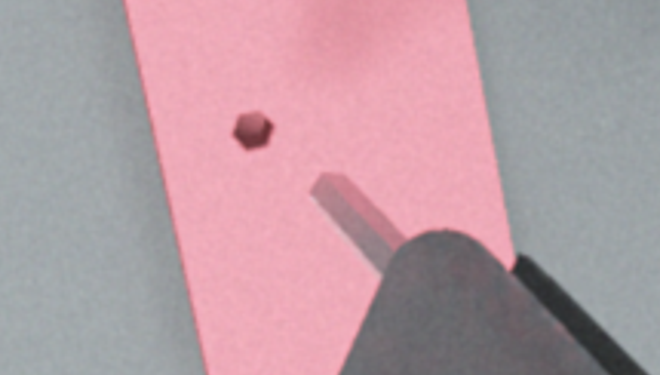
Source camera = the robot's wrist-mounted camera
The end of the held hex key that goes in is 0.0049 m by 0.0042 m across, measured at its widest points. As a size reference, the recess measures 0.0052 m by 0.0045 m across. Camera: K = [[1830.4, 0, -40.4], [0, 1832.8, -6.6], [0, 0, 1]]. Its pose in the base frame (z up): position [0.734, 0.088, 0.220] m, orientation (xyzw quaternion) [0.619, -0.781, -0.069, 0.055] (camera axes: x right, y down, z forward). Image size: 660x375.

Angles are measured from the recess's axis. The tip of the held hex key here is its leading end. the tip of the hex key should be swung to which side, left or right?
right
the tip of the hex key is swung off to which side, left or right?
left
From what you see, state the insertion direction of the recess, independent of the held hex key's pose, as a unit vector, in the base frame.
[0.00, 0.00, -1.00]
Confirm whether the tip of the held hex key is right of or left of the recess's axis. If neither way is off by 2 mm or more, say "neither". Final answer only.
right
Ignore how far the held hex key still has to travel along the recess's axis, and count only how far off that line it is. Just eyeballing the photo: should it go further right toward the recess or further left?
It should go further left.
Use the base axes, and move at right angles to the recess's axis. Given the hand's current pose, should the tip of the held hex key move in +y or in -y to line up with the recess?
+y
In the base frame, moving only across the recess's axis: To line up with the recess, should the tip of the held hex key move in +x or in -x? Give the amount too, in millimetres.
+x, 0.5 mm
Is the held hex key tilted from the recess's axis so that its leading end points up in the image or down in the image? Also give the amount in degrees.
down, 1 degree
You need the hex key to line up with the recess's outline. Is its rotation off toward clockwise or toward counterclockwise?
It's off toward clockwise.
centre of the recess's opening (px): (253, 130)
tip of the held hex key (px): (330, 191)
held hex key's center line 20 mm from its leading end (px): (383, 249)
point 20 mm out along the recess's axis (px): (282, 176)
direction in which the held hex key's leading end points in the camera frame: [-0.05, -0.16, 0.99]
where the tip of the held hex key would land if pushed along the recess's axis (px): (284, 127)
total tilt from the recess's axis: 3 degrees
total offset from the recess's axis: 3.7 mm
